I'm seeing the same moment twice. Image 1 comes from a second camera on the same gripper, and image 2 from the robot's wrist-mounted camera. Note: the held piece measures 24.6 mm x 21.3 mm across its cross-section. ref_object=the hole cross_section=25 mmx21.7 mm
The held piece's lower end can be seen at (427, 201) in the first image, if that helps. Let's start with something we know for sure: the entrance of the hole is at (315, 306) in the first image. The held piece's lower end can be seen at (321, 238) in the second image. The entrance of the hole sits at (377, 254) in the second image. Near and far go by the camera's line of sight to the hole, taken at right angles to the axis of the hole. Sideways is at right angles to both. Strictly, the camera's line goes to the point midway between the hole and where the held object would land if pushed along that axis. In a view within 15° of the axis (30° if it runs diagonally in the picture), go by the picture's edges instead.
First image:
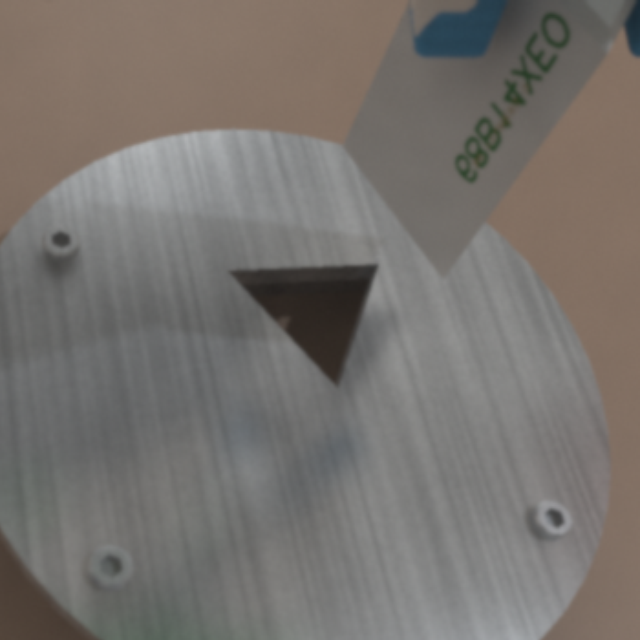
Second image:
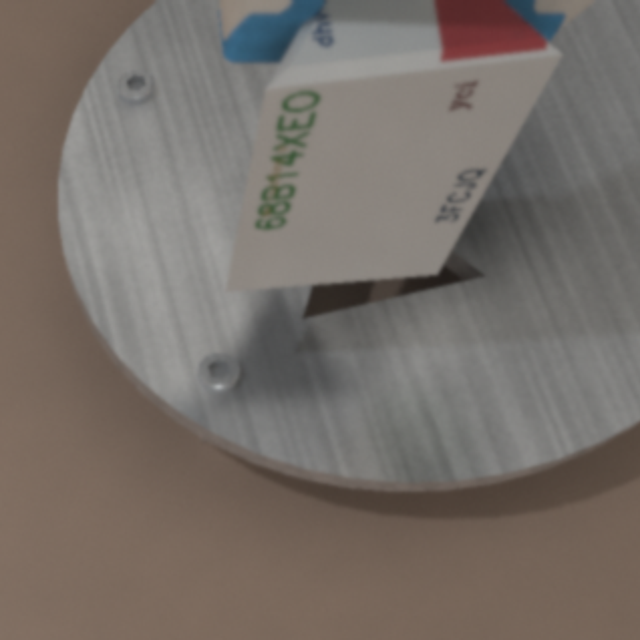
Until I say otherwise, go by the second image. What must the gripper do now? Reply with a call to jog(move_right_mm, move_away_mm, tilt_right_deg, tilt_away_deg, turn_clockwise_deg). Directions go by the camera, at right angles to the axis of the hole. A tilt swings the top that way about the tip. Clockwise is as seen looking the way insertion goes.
jog(7.4, 11.2, 0, 0, -10)
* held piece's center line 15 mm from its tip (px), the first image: (479, 118)
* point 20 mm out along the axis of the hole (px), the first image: (363, 216)
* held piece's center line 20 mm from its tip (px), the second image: (358, 130)
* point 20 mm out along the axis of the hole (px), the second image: (418, 163)
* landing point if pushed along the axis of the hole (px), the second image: (298, 305)
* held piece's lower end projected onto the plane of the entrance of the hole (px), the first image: (381, 275)
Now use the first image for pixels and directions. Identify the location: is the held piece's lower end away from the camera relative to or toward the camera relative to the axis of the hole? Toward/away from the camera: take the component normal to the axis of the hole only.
away
